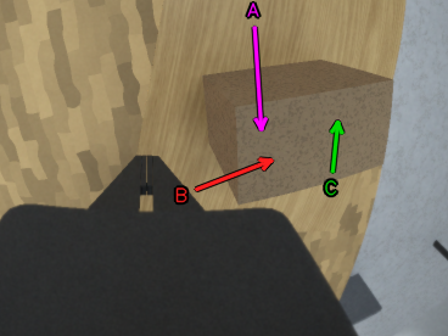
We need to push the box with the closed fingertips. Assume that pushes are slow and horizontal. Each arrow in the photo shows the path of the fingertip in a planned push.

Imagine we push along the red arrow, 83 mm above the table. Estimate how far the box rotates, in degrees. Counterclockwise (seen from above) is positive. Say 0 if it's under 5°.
0
